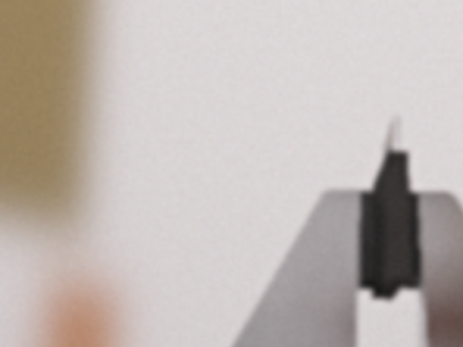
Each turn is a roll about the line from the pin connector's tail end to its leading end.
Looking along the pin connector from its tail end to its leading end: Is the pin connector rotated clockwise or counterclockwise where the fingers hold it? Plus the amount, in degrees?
8 degrees clockwise

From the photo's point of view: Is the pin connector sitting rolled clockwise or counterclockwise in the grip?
Clockwise

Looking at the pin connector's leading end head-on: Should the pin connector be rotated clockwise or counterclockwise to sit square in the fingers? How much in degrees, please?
8 degrees clockwise
